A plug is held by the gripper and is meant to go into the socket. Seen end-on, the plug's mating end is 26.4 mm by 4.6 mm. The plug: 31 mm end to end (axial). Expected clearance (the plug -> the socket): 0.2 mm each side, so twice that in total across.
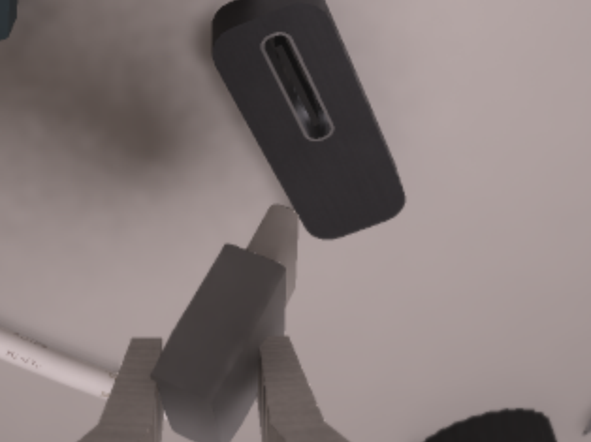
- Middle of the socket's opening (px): (298, 89)
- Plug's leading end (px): (284, 249)
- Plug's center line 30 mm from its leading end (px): (192, 414)
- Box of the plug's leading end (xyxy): [270, 203, 299, 288]
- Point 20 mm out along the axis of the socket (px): (311, 154)
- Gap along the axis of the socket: 40.6 mm
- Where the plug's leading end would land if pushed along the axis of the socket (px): (265, 100)
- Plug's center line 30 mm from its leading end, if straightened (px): (302, 411)

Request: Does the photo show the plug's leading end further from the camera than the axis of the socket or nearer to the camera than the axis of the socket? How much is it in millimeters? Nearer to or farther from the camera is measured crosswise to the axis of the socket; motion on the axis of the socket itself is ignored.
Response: Further, 1.3 mm

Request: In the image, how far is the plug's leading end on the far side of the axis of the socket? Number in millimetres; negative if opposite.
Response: +1.3

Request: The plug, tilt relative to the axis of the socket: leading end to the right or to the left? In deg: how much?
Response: Right, 31°

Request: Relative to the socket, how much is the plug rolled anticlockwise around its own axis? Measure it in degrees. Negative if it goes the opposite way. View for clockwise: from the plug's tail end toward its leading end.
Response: -24

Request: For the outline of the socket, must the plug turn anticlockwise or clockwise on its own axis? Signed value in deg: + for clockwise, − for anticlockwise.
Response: -24

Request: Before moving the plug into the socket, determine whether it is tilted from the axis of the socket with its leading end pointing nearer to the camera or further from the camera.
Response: Nearer
